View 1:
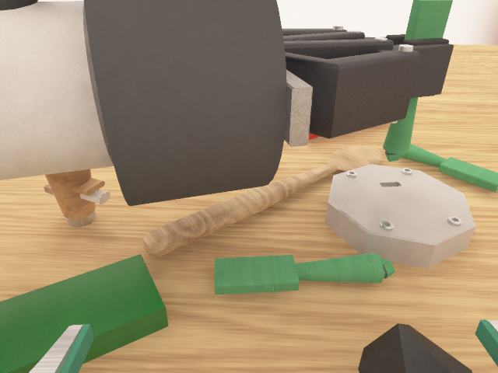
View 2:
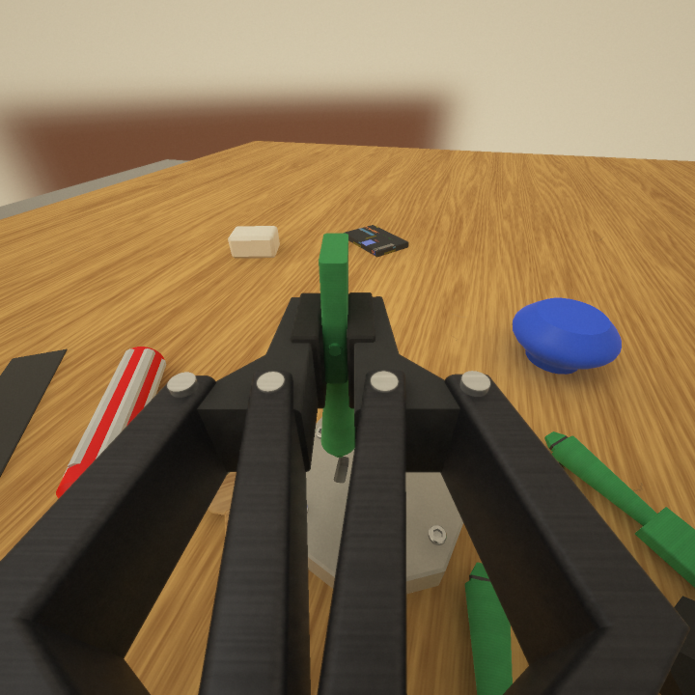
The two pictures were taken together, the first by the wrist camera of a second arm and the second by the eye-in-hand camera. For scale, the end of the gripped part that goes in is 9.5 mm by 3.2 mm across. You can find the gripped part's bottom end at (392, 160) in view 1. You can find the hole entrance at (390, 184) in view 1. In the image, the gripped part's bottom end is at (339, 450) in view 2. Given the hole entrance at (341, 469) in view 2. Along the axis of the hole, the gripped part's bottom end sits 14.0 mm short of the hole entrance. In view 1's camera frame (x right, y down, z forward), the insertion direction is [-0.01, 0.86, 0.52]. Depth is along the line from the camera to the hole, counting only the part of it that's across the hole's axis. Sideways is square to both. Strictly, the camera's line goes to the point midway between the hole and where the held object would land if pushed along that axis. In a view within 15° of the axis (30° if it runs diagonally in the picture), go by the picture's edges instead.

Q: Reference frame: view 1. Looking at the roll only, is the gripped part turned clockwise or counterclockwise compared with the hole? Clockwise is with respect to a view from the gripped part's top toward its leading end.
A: counterclockwise

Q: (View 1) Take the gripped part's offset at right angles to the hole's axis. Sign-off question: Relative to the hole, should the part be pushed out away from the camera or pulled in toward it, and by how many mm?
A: Out away from the camera, 1 mm

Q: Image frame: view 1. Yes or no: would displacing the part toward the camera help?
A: No

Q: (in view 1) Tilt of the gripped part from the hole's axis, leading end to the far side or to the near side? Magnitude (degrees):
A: 0 degrees

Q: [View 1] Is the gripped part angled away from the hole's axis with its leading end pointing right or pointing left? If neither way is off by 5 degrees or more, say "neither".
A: neither

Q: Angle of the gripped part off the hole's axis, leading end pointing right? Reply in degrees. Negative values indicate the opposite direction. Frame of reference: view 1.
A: -1

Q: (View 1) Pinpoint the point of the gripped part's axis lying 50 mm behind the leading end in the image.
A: (419, 55)

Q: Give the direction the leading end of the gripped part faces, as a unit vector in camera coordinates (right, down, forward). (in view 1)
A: [-0.02, 0.85, 0.53]

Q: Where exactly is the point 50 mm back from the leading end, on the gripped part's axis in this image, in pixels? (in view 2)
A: (336, 330)

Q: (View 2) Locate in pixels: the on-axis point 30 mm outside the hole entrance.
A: (339, 416)

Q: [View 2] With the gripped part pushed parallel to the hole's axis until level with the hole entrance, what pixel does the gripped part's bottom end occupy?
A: (340, 473)

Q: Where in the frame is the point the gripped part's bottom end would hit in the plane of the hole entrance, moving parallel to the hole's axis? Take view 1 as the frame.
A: (387, 184)

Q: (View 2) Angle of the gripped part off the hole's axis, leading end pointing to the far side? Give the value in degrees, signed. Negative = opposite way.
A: 0

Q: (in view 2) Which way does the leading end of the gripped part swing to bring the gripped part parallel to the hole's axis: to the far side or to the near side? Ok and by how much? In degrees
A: 0 degrees
